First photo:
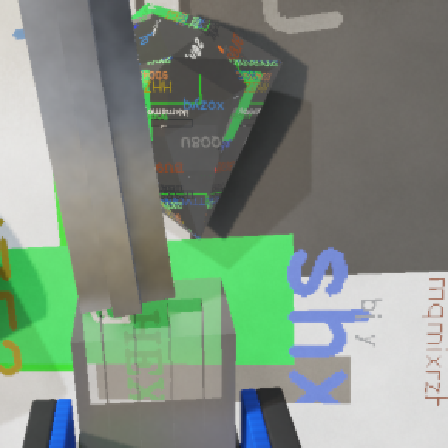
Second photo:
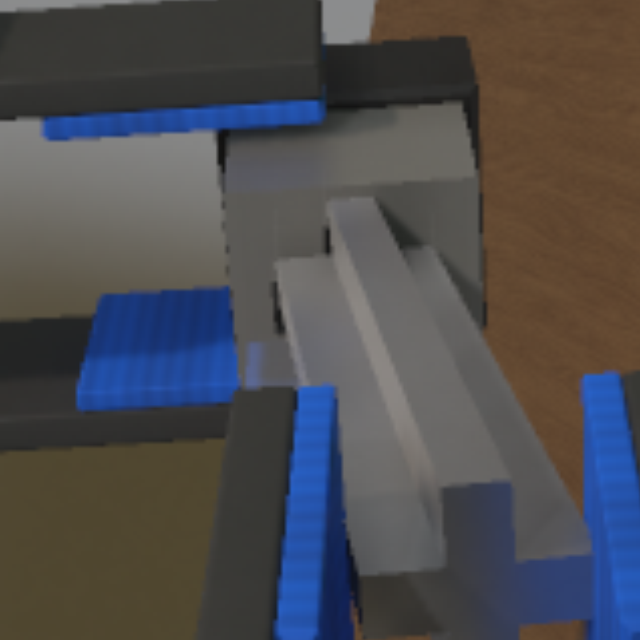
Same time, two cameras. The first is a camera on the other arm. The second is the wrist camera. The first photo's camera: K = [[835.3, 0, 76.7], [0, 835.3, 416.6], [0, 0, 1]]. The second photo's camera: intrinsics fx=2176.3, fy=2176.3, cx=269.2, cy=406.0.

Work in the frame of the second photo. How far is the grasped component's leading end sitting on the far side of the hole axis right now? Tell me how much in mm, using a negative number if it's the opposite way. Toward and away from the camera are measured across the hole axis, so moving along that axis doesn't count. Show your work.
The second photo: tip at (355, 274), hole at (357, 304)
The first photo: tip at (128, 301), hole at (150, 307)
Let g be the gap along the axis, d the offset away from the second photo's camera, and s the offset to the right in the second photo
s ≈ 0.0 mm
In the second photo it looks -2.4 mm out along the axis: 0.38 g + 0.93 d = -2.4
In the first photo it looks 1.0 mm out along the axis: 0.93 g + 0.37 s = 1.0
Solving: g = 1.1 mm, d = -3.0 mm
Answer: -3.0

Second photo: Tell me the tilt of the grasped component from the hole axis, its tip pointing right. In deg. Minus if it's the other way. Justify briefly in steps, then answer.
Tip at (355, 274)
50 mm back along its center line: (439, 487)
If it were straight, that would be at (371, 579)
The difference has a component of 72.3 px right
At about 16.75 px/mm, that's 72.3 / 16.75 = 4.3 mm
Its rear end leans asin(4.3 / 50) = 5° that way, so its tip points left
Answer: -5

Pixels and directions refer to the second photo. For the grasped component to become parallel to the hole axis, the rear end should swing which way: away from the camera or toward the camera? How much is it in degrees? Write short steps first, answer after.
If it were straight, the grasped component would be seen about 22° from end-on
It's seen about 16° from end-on
Its rear end leans 22 - 16 = 6° toward the camera, so its tip points away from the camera
Answer: Away, 6°
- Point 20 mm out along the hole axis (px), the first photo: (143, 156)
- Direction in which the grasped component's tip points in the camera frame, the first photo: [0.20, 0.90, 0.39]
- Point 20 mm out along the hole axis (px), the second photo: (362, 406)
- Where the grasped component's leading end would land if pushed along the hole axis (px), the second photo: (355, 270)
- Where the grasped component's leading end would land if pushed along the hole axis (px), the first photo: (128, 308)

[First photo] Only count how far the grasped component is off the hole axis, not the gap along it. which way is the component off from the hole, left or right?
left

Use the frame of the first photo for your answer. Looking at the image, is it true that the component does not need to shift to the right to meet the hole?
No
